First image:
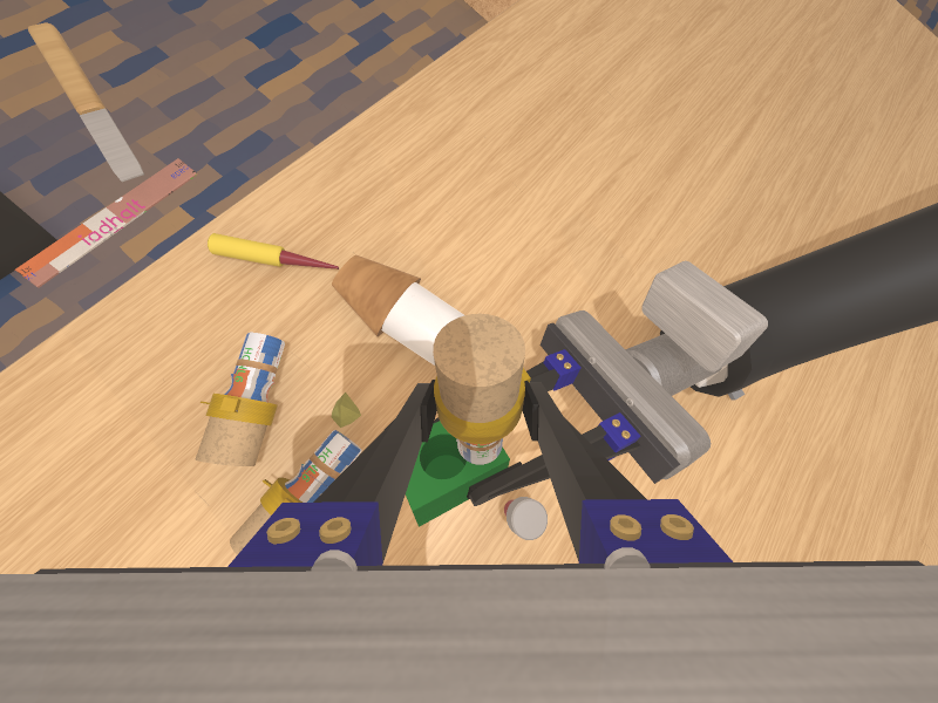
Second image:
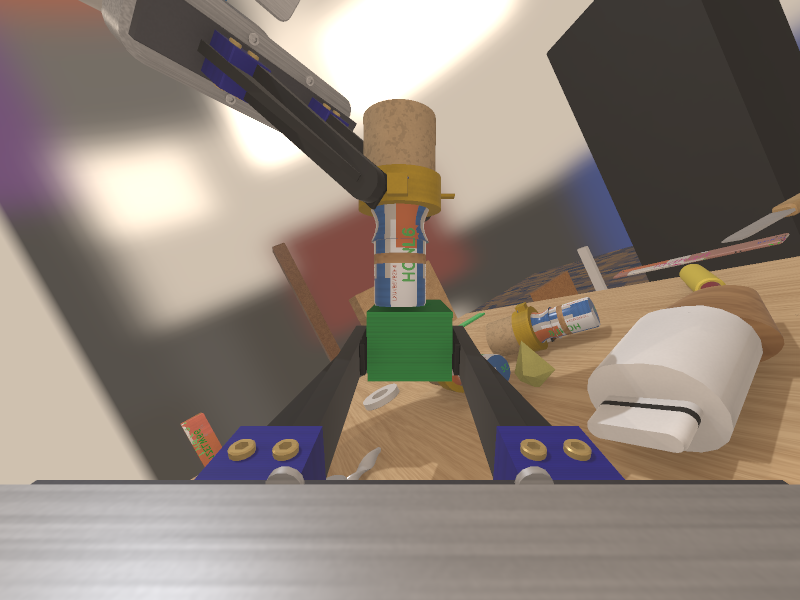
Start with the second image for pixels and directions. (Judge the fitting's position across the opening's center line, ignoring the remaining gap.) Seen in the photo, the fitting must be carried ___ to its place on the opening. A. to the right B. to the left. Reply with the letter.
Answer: A
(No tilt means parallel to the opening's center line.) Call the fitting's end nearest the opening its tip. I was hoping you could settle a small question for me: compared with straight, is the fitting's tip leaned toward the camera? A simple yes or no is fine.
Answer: Yes
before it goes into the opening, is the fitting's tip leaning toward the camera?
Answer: yes
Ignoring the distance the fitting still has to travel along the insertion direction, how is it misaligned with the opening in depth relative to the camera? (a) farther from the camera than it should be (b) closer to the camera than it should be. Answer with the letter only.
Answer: b
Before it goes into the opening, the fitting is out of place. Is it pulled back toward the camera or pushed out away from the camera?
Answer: Pulled back
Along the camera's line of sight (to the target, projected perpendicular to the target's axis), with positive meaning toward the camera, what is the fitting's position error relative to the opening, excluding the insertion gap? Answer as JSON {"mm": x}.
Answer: {"mm": 18}
